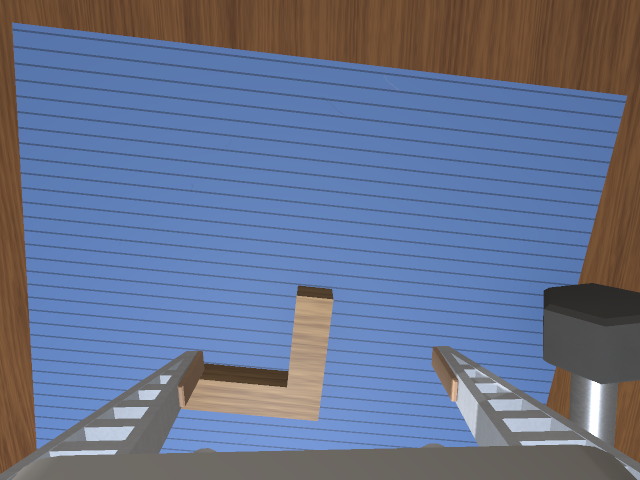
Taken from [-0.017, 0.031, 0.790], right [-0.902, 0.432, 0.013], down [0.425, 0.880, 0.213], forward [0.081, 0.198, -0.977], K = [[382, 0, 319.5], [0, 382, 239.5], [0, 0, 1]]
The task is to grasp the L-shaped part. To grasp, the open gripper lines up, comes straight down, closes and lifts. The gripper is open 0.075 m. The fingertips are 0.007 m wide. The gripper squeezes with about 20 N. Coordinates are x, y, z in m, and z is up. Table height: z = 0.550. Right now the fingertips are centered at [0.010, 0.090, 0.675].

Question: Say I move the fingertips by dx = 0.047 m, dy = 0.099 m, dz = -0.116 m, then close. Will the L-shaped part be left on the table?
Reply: Yes.

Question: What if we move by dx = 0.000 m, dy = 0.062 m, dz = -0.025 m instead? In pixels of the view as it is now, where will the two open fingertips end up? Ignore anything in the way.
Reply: [292, 448] and [468, 444]

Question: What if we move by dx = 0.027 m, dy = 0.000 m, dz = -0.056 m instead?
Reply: [187, 321] and [344, 318]
